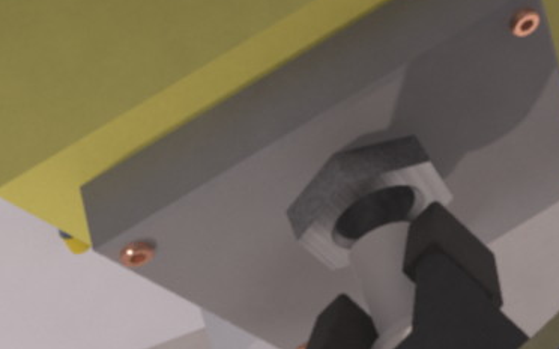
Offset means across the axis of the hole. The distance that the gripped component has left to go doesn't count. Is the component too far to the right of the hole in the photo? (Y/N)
N
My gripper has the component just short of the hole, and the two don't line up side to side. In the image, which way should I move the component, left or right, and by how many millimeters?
Right, 1.7 mm
